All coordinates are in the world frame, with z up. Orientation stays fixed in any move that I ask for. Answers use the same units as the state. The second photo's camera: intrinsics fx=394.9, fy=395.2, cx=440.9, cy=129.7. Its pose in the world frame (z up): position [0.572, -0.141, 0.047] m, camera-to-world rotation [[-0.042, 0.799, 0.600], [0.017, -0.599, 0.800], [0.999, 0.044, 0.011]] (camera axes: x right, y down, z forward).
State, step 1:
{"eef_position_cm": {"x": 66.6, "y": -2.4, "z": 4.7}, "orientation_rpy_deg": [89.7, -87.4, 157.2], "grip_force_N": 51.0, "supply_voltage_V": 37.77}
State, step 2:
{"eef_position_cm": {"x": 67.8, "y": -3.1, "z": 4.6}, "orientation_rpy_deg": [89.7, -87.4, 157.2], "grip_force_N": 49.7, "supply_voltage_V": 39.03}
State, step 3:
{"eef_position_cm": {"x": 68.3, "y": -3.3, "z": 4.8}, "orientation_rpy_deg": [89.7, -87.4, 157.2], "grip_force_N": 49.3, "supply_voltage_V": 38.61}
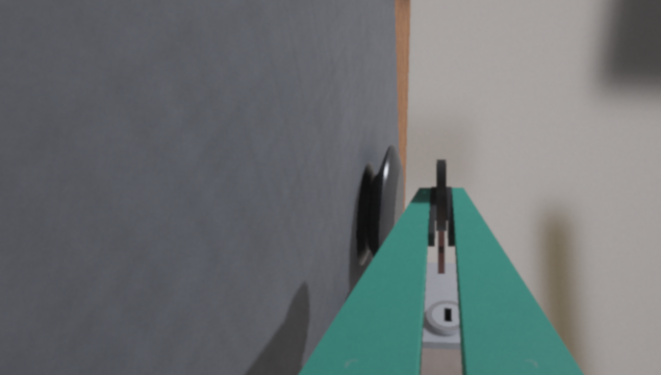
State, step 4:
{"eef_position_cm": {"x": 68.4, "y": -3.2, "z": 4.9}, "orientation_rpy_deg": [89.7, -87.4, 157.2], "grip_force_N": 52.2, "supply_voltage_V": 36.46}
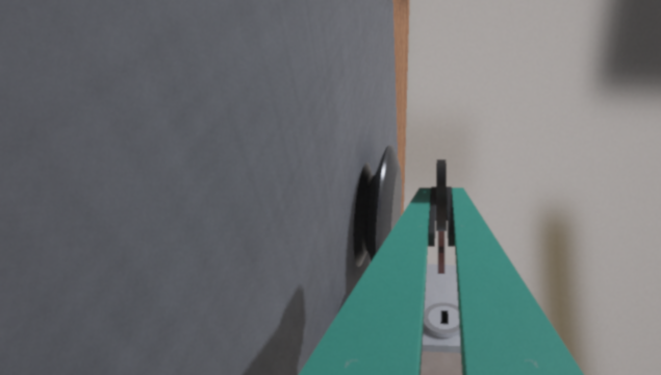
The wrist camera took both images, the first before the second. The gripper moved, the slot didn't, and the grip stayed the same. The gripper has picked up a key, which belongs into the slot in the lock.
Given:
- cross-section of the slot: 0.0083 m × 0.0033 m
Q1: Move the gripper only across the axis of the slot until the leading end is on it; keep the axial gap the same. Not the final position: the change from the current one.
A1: {"x": 0.1, "y": 0.2, "z": 0.2}
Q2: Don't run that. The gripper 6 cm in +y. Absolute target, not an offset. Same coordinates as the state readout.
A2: {"x": 68.4, "y": 2.8, "z": 4.9}
